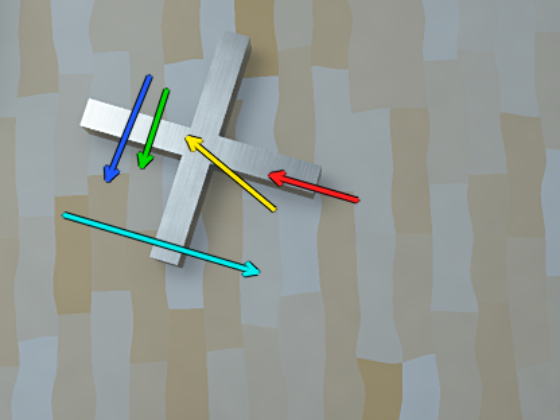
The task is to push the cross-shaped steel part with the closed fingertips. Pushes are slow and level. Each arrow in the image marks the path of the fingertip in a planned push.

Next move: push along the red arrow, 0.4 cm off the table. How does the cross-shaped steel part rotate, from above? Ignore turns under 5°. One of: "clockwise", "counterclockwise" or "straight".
straight
